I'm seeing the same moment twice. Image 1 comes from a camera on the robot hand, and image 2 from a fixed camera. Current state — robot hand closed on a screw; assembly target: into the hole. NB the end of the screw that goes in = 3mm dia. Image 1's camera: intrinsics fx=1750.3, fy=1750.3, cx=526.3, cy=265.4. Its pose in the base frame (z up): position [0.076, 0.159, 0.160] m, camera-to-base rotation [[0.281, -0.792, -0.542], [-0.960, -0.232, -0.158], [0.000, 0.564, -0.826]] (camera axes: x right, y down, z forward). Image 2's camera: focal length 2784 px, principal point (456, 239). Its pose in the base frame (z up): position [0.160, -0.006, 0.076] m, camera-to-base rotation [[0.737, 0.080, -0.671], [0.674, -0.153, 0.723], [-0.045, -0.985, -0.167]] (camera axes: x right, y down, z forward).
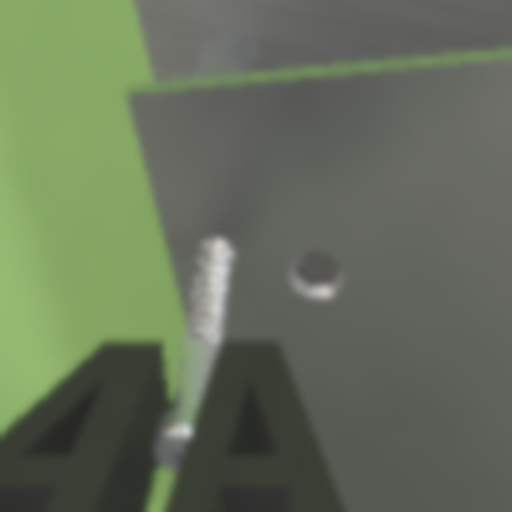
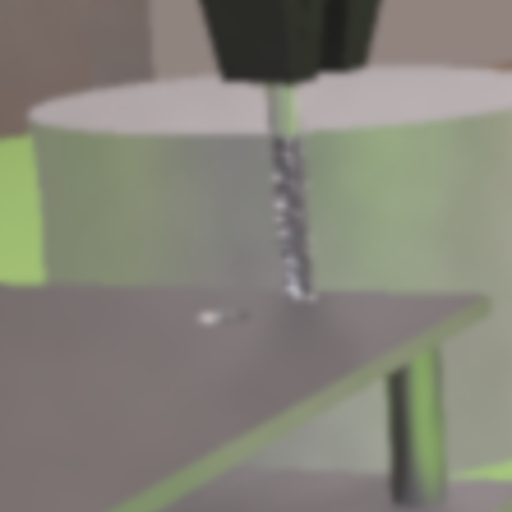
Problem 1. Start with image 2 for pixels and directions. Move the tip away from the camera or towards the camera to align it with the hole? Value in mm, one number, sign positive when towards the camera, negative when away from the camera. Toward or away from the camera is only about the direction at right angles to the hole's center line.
+6.2
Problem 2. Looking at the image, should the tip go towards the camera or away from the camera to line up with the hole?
Towards
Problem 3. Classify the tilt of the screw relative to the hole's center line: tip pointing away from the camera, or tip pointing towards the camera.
Away
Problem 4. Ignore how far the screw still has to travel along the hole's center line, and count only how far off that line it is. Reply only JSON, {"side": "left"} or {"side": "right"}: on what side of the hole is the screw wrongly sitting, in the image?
{"side": "right"}
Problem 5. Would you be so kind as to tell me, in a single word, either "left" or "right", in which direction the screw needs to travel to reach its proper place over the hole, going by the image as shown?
left
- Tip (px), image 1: (216, 252)
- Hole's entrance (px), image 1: (317, 274)
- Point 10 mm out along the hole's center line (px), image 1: (305, 341)
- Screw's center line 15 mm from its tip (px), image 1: (199, 354)
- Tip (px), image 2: (299, 297)
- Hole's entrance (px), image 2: (224, 317)
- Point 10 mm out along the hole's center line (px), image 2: (217, 202)
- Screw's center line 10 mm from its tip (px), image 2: (290, 186)
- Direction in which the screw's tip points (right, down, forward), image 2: [0.07, 0.97, 0.21]
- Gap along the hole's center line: 0.2 mm
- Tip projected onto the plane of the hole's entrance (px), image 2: (300, 299)
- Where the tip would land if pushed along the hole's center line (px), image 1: (216, 250)
